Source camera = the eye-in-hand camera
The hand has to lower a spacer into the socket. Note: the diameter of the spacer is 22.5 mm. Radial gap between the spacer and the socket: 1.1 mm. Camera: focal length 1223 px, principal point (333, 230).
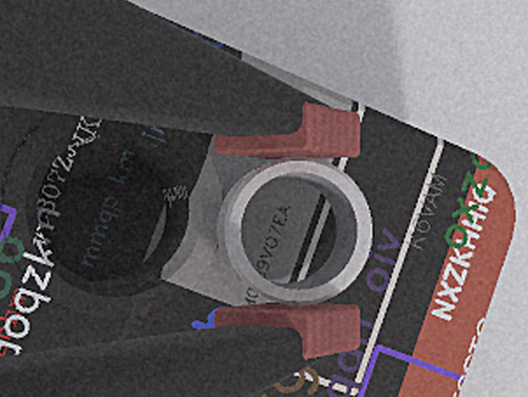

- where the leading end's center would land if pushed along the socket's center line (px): (280, 230)
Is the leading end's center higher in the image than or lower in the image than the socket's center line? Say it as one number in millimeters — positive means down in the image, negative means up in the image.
+3
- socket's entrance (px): (116, 208)
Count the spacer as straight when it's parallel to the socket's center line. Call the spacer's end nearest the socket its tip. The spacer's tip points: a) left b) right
b
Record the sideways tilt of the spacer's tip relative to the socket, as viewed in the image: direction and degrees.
Right, 10°
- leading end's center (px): (284, 230)
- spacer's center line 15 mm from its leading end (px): (294, 230)
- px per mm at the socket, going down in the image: 6.2
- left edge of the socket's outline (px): (38, 208)
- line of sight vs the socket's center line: 8 degrees
